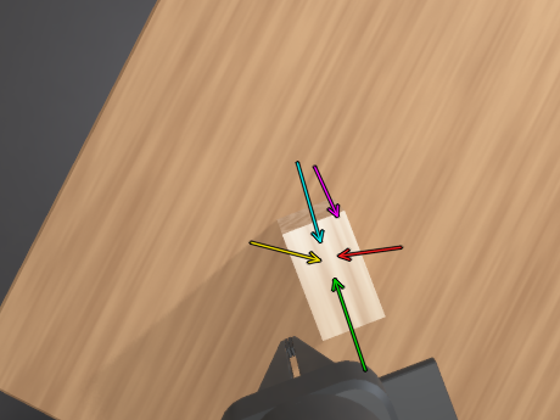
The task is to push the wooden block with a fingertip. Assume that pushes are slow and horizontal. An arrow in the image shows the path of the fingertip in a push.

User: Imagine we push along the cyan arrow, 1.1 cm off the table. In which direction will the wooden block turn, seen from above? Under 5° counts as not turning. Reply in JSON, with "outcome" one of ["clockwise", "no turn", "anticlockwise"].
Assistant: {"outcome": "no turn"}

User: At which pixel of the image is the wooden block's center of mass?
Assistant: [328, 265]

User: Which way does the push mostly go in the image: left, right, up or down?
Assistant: down

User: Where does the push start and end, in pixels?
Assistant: From [297, 162] to [320, 241]
